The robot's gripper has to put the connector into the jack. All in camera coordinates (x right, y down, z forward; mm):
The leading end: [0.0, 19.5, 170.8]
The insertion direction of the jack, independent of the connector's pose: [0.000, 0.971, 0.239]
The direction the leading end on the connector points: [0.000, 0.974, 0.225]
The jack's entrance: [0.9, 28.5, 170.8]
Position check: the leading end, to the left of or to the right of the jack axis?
Left
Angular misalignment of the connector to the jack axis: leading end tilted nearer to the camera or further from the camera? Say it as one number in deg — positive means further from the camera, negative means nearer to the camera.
-1
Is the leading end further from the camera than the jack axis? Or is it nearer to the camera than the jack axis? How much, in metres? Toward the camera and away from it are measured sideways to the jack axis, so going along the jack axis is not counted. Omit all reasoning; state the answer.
Further, 0.002 m
